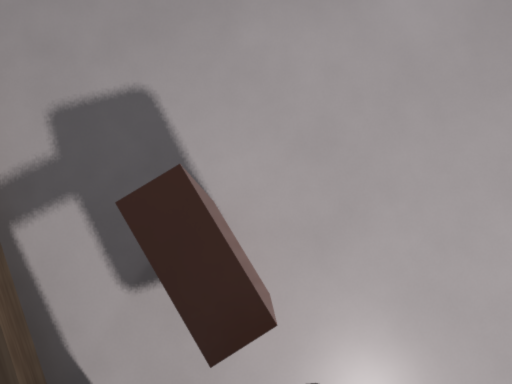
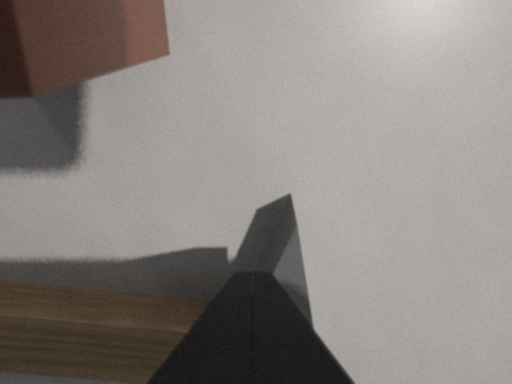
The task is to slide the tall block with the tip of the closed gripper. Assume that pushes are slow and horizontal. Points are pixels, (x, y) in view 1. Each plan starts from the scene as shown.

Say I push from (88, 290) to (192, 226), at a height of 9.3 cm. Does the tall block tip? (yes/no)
yes

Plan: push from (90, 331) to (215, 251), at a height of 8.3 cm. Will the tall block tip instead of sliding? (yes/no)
yes
